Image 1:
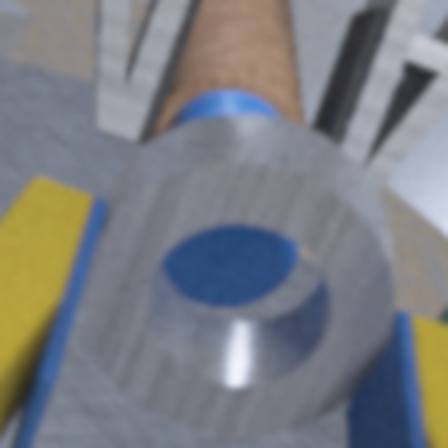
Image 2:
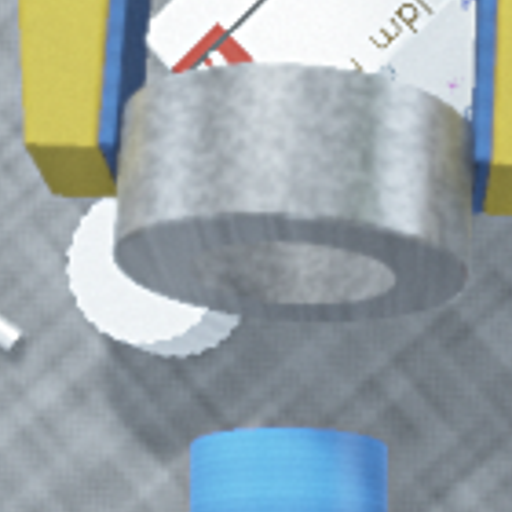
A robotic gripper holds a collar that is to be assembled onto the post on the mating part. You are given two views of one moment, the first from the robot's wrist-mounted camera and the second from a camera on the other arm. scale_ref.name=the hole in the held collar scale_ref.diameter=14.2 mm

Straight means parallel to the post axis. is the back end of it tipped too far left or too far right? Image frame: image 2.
right

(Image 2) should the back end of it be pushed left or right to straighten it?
left

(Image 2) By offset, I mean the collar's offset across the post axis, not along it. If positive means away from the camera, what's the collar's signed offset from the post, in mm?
-5.5 mm

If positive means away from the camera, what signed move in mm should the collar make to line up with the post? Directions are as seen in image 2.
+5.5 mm
